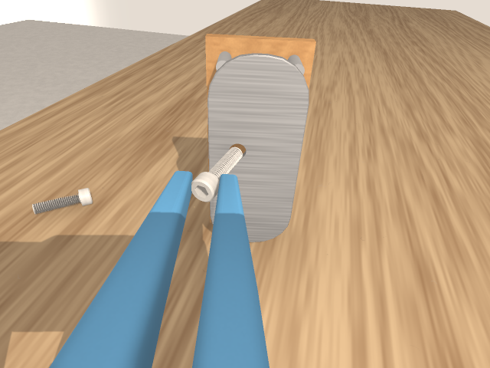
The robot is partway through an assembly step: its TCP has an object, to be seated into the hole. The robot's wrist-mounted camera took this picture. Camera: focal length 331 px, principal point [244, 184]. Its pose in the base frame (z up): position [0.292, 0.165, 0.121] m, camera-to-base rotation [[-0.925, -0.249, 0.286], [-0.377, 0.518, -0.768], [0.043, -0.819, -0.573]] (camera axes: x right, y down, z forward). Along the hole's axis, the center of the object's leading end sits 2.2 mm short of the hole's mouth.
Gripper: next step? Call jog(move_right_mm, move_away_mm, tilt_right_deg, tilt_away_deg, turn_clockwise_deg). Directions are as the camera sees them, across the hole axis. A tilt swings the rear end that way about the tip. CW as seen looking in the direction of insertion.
jog(0.5, 0.3, 23, -2, 0)
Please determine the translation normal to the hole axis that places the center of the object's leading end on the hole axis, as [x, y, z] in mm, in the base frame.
[-0.4, -0.2, -0.3]
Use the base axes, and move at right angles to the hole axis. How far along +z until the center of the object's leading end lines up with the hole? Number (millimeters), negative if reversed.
0
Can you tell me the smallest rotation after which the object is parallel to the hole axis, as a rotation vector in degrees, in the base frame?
[1, 1, 23]
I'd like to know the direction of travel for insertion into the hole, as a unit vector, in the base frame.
[0.36, -0.93, 0.00]
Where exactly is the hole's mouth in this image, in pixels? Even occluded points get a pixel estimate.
[237, 151]
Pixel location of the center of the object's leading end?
[236, 153]
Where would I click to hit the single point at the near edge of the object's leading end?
[236, 147]
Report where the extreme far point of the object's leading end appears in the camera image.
[235, 159]
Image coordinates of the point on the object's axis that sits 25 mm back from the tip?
[206, 186]
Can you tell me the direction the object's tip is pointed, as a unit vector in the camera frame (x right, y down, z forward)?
[0.40, -0.53, 0.75]
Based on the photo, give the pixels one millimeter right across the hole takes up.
2.4
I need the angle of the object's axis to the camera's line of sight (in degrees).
39°
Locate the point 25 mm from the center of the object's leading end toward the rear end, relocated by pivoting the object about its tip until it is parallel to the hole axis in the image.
[233, 189]
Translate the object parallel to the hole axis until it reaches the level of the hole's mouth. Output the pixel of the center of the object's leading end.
[236, 150]
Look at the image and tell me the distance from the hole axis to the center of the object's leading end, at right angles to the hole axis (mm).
1 mm
